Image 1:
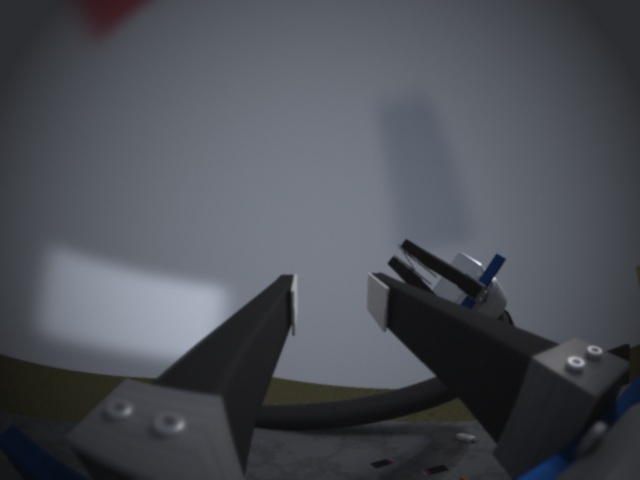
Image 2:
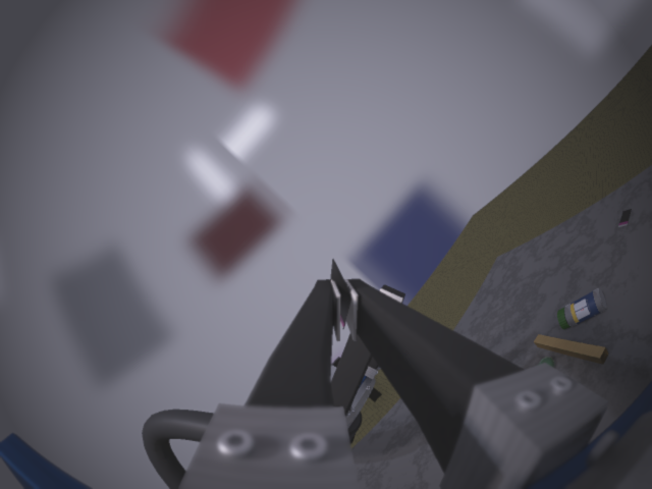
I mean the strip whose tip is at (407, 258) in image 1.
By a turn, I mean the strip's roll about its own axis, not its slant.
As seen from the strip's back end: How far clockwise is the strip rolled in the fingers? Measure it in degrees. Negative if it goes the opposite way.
-19

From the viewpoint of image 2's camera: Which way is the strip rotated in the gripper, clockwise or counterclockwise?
counterclockwise
